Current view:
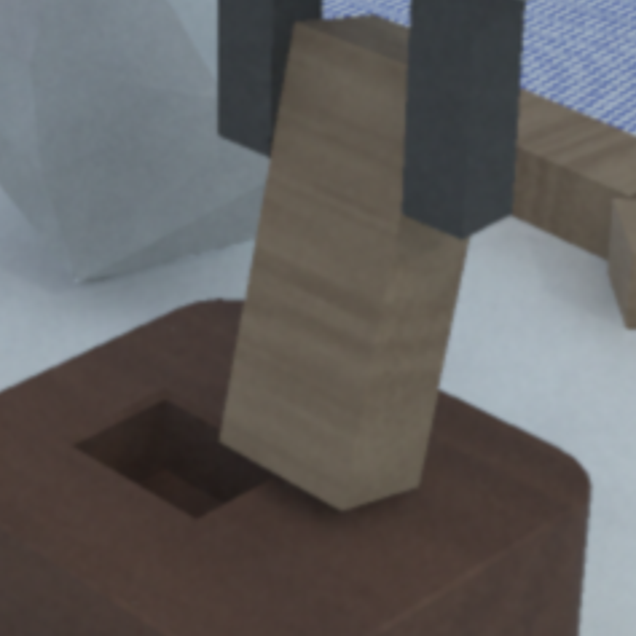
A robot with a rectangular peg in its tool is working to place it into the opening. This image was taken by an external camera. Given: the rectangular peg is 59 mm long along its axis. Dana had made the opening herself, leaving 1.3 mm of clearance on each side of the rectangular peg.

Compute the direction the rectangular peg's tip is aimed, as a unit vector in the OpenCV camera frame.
[-0.14, 0.95, 0.28]
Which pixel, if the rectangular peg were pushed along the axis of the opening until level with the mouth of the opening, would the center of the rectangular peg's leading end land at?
(317, 483)
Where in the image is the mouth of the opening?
(180, 450)
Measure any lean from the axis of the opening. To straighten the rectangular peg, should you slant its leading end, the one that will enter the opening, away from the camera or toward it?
away
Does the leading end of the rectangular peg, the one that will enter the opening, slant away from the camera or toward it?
toward
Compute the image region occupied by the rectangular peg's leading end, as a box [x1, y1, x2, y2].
[219, 420, 418, 510]
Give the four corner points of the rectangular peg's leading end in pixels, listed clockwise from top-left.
(219, 441), (296, 420), (418, 486), (341, 510)
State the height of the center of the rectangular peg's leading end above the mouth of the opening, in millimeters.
3.1 mm
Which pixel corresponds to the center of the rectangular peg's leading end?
(318, 463)
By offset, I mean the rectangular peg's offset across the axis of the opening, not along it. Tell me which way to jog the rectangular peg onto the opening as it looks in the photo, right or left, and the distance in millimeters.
Left, 18.5 millimeters
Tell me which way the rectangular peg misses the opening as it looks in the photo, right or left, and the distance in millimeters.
Right, 18.5 millimeters
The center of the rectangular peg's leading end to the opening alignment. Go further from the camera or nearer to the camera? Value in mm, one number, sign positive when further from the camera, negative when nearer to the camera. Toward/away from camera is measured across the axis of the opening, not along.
6.7
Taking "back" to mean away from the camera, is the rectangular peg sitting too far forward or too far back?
too far forward
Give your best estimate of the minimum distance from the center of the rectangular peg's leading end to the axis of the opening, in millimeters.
19.7 mm
